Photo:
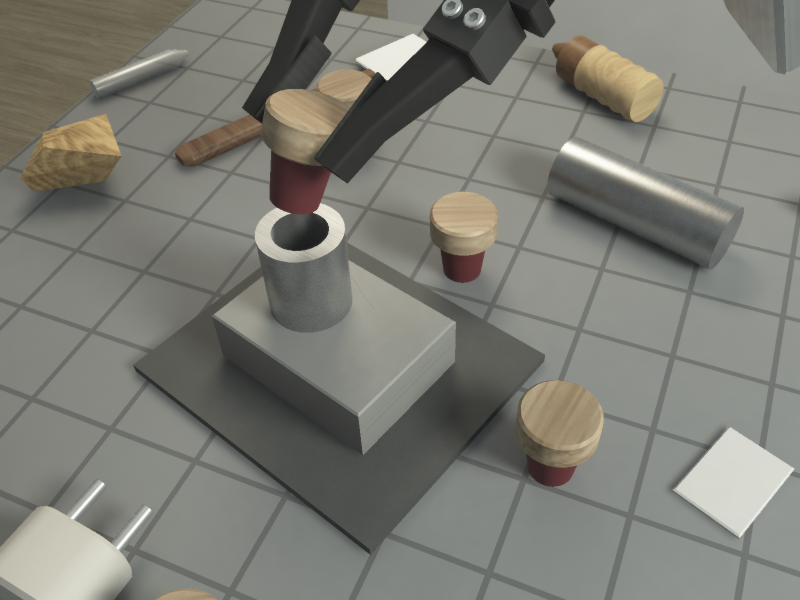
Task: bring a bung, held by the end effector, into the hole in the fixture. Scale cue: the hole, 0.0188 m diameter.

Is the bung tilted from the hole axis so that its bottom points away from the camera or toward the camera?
Toward
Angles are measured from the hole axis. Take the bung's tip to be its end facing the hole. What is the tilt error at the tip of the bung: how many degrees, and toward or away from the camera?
7° toward the camera
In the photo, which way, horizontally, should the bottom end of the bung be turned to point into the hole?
Right
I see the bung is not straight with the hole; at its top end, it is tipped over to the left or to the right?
It is tipped to the right.
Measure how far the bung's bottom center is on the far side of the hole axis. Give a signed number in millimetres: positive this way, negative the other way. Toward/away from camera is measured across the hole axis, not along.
-4.6
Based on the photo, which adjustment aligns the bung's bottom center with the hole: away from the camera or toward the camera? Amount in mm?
Away, 4.6 mm
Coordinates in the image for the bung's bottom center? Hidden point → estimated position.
(294, 200)
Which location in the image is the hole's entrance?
(299, 230)
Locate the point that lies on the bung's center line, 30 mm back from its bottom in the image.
(311, 110)
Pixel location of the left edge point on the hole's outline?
(270, 235)
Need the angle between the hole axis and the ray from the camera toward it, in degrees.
48°
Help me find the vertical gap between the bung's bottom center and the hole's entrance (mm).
16.5 mm
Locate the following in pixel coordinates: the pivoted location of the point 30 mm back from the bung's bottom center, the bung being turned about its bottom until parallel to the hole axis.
(280, 117)
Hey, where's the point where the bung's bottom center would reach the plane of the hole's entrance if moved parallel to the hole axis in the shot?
(300, 240)
